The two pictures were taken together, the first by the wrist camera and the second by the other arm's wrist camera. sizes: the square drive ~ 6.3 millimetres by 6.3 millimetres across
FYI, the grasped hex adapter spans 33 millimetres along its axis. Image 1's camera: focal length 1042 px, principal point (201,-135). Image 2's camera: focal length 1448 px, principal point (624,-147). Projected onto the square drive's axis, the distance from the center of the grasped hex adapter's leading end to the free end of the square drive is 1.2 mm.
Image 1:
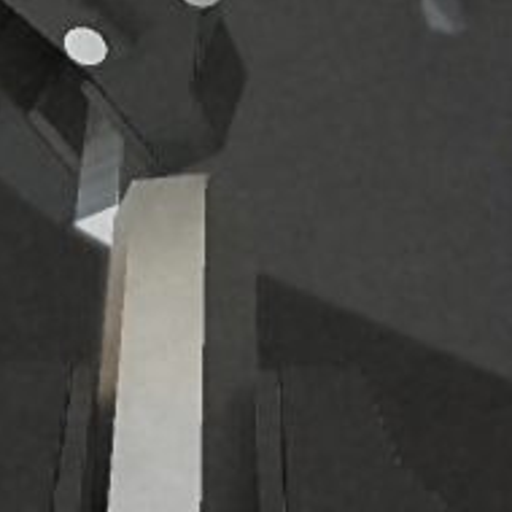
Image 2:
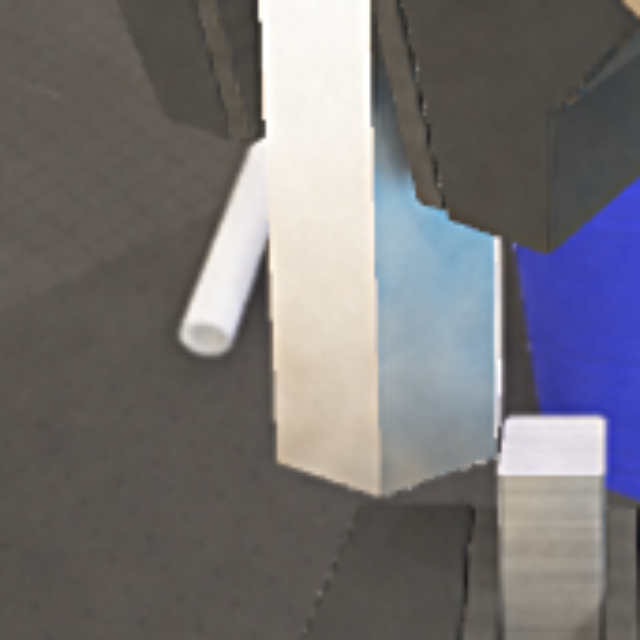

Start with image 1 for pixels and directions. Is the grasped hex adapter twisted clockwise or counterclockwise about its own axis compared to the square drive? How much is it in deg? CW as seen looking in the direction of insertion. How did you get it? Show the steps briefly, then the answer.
Across its leading end, its midline runs from (118,213) to (249,201)
Matched to the square drive, that would run from (133,228) to (236,185)
So it's rolled about 27° clockwise
Answer: 27° clockwise
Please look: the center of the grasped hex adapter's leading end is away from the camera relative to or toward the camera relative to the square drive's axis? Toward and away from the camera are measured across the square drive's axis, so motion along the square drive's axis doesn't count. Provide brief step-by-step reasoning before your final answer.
Image 1: leading end at (183,207), square drive at (114,226)
Image 2: leading end at (394,429), square drive at (553,445)
Let g be the gap along the axis, d the offset away from image 1's camera, and s the offset to the right in image 1
s ≈ 7.1 mm
In image 1 it looks -2.3 mm out along the axis: 0.88 g + 0.48 d - 0.02 s = -2.3
In image 2 it looks -9.7 mm across the axis (right is positive): 0.71 d - 0.7 s = -9.7
Solving: g = 1.2 mm, d = -6.7 mm
Answer: toward
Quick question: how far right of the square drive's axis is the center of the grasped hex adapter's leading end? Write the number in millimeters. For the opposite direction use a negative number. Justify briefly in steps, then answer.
Leading end at (183,207), square drive at (114,226)
Gap along the axis ≈ 1.2 mm
Pushed straight on, it lands at (183,197)
Its miss has a component of 67.1 px right
Scale that way ≈ 9.41 px/mm
Offset = 67.1 / 9.41 = 7.1 mm
Answer: 7.1
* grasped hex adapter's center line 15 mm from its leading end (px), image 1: (178,355)
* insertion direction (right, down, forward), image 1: [0.01, -0.67, 0.74]
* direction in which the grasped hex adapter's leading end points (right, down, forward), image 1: [0.02, -0.67, 0.74]
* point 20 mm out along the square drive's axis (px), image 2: (550,135)
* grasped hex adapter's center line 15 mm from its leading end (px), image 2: (389,197)
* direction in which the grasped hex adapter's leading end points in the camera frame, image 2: [0.00, 0.99, 0.16]
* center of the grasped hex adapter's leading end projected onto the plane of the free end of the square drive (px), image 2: (394,446)
